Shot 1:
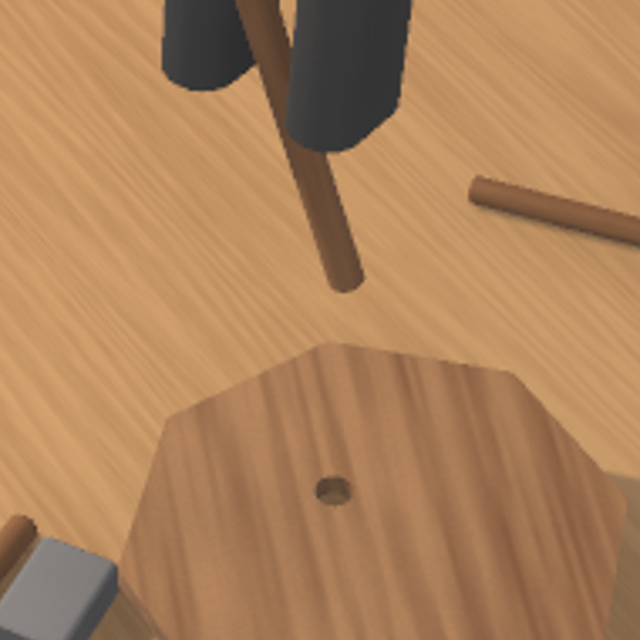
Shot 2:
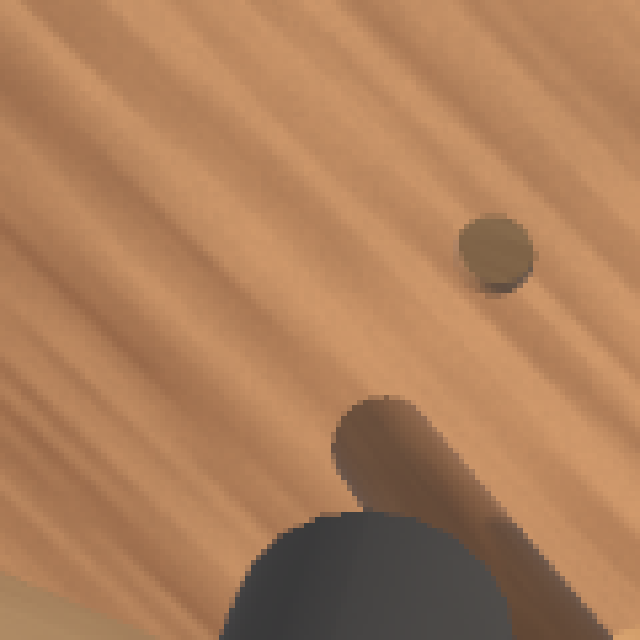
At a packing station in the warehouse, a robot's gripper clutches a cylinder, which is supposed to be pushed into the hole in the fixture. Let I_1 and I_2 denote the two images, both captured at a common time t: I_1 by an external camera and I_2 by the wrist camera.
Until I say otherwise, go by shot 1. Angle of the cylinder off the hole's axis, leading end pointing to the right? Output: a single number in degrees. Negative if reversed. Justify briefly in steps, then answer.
Leading end at (348, 284)
50 mm back along its center line: (263, 21)
If it were straight, that would be at (356, 53)
The difference has a component of 95.0 px to the left
At about 6.72 px/mm, that's 95.0 / 6.72 = 14.1 mm
Its rear end leans asin(14.1 / 50) = 16° that way, so its leading end points to the right
Answer: 16

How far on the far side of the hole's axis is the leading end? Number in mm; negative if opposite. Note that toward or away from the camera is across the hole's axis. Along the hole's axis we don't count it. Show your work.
Shot 1: leading end at (348, 284), hole at (334, 491)
Shot 2: leading end at (379, 441), hole at (494, 256)
Let g be the gap along the axis, d the offset away from shot 1's camera, and s the offset to the right in shot 1
s ≈ 1.3 mm
In shot 1 it looks 33.4 mm out along the axis: 0.62 g + 0.79 d = 33.4
In shot 2 it looks -2.8 mm across the axis (right is positive): 0.77 d - 0.63 s = -2.8
Solving: g = 57.1 mm, d = -2.6 mm
Answer: -2.6

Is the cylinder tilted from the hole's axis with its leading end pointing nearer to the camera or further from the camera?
Nearer

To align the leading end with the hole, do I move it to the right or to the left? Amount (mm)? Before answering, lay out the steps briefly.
Leading end at (348, 284), hole at (334, 491)
Gap along the axis ≈ 57.3 mm
Pushed straight in, it lands at (340, 502)
Its miss has a component of 7.2 px to the right
Scale that way ≈ 5.59 px/mm
Offset = 7.2 / 5.59 = 1.3 mm
Answer: Left, 1.3 mm
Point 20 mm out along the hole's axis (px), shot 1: (336, 419)
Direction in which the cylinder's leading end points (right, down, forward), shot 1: [0.26, 0.78, 0.57]
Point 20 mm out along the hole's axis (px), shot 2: (474, 313)
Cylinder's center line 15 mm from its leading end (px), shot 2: (444, 527)
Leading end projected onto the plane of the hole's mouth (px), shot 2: (464, 237)

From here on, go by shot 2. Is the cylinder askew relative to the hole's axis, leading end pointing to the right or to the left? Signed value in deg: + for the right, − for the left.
-20

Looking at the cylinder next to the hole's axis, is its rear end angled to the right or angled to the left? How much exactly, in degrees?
Right, 20 deg

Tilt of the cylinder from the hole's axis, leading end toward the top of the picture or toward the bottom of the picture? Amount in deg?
Up, 1 deg
